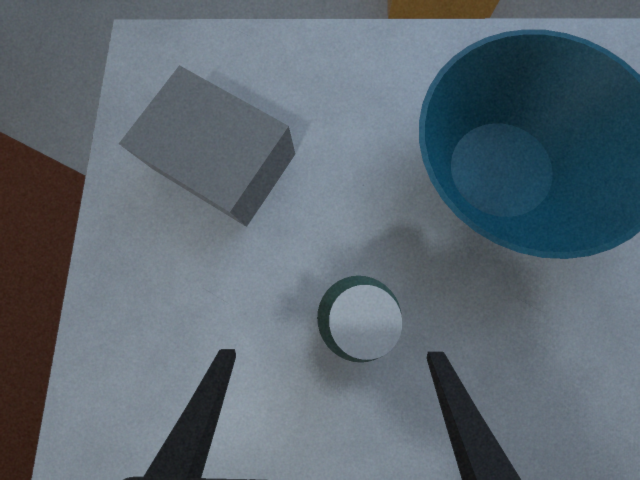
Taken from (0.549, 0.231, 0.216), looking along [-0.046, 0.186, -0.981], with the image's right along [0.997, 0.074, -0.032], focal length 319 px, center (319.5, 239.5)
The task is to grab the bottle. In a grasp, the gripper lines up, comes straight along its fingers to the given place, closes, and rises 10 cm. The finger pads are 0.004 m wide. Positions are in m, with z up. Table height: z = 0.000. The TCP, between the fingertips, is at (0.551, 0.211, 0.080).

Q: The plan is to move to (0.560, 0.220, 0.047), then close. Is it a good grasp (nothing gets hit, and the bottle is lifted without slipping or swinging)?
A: Yes

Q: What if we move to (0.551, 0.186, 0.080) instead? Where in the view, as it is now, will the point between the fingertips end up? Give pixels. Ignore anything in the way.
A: (326, 418)

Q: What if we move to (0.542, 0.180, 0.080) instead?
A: (302, 432)
